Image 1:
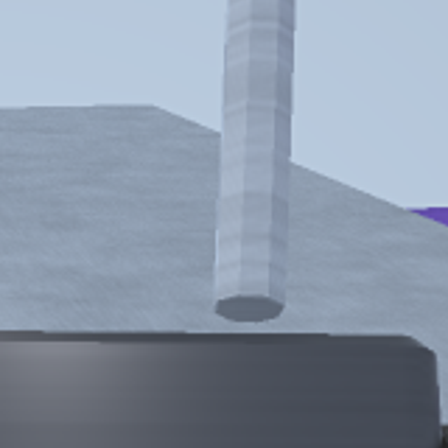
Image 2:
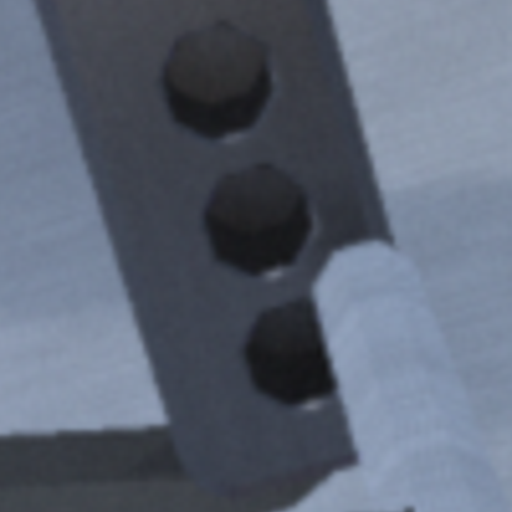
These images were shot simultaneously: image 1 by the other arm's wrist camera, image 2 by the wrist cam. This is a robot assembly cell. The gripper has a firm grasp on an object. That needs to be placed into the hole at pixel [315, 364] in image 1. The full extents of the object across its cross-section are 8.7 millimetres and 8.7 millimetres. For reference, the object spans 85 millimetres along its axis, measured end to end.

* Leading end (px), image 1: (248, 310)
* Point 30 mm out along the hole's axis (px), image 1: (305, 135)
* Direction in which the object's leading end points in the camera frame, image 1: [-0.08, 0.97, -0.23]
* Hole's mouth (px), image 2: (298, 356)
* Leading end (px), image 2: (367, 292)
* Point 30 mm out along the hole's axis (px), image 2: (315, 459)
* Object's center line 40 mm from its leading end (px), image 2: (424, 465)
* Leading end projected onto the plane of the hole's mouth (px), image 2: (359, 264)
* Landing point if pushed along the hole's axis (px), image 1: (251, 382)
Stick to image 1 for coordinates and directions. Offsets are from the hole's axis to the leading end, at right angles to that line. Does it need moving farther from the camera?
No.
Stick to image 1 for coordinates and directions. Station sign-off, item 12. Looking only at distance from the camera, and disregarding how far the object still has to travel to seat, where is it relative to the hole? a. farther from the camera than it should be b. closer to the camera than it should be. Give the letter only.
a
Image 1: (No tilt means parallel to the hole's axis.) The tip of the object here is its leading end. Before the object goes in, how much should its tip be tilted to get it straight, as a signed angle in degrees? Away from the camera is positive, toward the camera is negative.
+1.8°
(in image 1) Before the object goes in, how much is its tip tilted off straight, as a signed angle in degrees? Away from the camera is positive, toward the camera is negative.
-1.8°
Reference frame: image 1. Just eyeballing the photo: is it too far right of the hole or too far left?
It's too far left.
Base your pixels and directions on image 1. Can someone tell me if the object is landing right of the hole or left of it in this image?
It's landing left of it.
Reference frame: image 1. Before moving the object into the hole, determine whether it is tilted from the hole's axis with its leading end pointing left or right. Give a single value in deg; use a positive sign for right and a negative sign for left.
-3.9
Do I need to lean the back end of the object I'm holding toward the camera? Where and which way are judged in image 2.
Yes.
